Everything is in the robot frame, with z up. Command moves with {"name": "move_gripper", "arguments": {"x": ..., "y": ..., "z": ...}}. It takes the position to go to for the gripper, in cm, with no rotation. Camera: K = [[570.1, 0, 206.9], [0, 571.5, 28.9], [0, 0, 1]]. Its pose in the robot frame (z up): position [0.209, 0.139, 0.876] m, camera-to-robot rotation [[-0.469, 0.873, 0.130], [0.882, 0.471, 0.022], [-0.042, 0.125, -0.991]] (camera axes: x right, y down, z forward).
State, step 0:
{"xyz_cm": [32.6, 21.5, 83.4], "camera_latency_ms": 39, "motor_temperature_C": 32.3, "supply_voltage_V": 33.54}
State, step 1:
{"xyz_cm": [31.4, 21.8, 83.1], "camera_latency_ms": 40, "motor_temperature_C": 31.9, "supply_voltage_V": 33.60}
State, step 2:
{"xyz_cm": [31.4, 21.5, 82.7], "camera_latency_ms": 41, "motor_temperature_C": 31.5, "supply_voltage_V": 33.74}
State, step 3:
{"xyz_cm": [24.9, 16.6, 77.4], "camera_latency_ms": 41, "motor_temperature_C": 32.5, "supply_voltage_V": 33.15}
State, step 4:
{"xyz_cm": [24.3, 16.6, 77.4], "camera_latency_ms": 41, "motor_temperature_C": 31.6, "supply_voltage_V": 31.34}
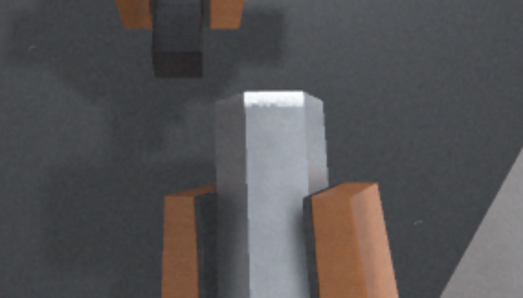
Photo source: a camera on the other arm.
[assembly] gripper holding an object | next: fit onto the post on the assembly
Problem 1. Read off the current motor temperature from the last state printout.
31.6 C

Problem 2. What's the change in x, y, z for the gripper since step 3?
[-0.6, 0.0, 0.0]

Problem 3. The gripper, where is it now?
[24.3, 16.6, 77.4]

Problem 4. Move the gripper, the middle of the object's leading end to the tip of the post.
{"name": "move_gripper", "arguments": {"x": 24.5, "y": 14.7, "z": 77.7}}
